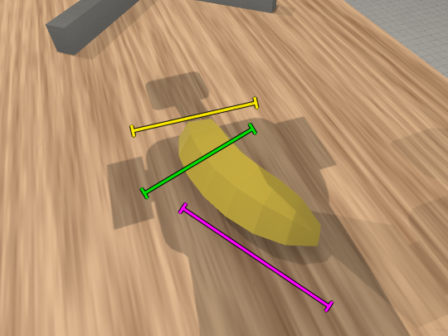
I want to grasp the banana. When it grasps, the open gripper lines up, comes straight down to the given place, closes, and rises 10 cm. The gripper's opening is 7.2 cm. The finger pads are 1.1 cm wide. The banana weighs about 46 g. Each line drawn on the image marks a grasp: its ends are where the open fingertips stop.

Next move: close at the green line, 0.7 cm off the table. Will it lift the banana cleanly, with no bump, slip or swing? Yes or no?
Yes
